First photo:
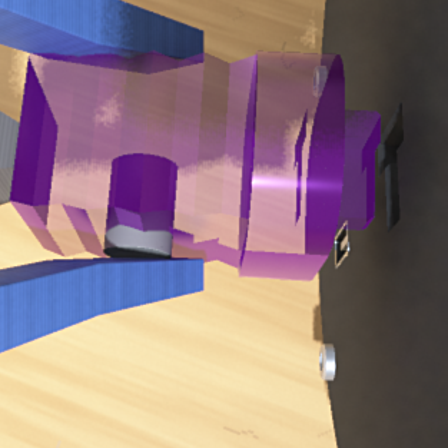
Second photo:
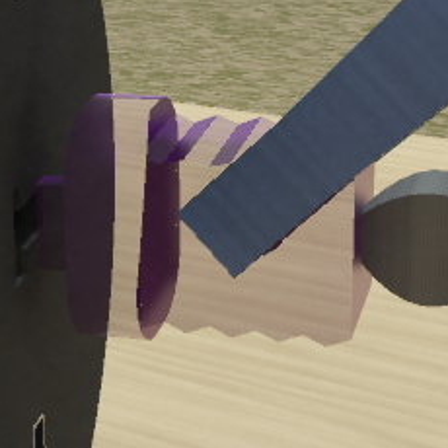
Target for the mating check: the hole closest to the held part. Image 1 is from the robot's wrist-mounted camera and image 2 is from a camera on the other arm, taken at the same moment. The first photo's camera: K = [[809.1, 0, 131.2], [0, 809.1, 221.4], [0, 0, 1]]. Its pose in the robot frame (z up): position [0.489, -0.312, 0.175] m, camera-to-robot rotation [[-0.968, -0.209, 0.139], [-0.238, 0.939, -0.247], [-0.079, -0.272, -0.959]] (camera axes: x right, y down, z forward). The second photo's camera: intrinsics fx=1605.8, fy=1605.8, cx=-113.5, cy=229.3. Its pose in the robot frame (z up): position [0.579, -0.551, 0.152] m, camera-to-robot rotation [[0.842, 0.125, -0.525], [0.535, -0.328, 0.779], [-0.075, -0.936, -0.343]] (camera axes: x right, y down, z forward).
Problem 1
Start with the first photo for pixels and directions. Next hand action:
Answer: Swing the held part's rear end 2 deg toward the bottom of the picture, pivoting on its leading end. Shift the held part 0.5 mm toward the top of the picture and 1.9 mm further from the camera. Then guide it straight in.
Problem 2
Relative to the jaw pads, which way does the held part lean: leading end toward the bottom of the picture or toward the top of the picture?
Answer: down
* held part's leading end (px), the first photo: (370, 177)
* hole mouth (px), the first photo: (391, 173)
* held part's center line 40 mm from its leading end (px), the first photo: (72, 161)
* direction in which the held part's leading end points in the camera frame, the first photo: [0.99, 0.06, -0.10]
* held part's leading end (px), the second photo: (50, 211)
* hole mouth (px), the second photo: (28, 223)
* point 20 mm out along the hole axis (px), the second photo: (162, 230)
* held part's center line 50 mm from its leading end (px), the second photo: (401, 235)
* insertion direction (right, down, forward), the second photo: [-0.93, -0.06, 0.36]
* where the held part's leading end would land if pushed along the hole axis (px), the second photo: (30, 210)
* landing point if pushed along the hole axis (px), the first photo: (394, 177)
